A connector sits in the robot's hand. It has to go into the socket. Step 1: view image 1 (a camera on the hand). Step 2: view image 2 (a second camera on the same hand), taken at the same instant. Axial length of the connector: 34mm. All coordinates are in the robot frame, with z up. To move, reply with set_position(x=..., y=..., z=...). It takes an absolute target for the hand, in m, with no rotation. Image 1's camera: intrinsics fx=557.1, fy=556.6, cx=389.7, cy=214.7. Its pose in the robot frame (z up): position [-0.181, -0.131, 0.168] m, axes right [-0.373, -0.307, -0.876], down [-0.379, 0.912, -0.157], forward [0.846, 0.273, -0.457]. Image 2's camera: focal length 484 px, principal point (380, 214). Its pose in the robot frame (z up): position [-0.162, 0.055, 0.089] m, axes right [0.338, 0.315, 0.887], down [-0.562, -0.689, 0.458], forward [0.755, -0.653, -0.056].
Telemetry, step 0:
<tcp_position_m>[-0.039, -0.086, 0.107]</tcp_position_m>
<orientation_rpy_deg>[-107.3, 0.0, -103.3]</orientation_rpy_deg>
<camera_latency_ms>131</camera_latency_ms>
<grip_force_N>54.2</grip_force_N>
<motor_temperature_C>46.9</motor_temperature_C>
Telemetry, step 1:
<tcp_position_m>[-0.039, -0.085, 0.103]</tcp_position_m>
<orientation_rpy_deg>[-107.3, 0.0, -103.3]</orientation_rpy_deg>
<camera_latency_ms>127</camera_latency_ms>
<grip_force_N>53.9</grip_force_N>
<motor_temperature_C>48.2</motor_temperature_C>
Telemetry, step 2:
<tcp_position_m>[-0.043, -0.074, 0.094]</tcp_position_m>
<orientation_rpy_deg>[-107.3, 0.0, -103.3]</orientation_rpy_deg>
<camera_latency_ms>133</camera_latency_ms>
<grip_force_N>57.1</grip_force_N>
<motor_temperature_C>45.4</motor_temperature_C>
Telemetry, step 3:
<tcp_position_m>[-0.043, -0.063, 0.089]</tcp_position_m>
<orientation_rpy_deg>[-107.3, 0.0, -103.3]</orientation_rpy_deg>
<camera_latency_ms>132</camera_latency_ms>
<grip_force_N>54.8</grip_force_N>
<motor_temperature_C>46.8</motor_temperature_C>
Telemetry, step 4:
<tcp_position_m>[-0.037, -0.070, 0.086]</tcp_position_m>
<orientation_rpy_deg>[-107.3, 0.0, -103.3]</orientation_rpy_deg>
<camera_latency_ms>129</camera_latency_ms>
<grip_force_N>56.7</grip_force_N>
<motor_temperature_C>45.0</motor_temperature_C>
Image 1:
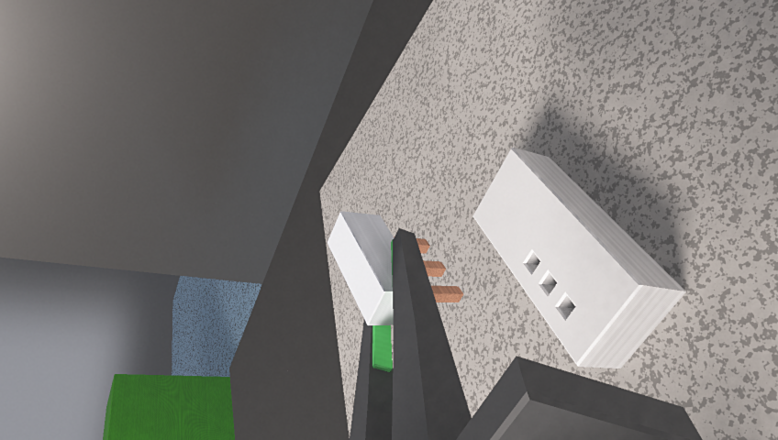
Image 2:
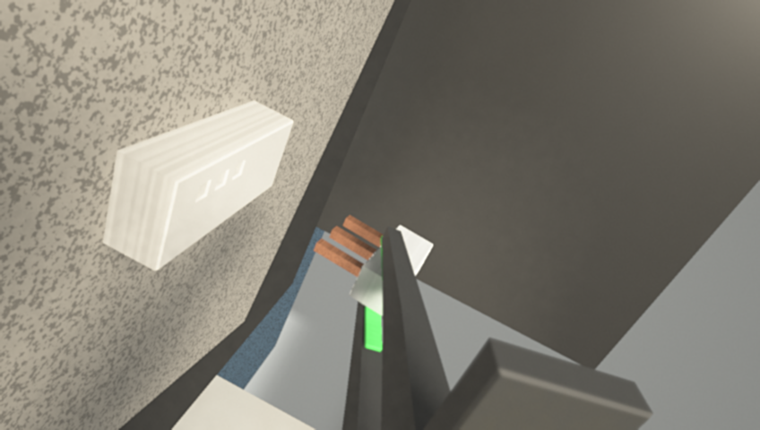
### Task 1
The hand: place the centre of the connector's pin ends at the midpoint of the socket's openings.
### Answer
set_position(x=-0.039, y=-0.071, z=0.041)
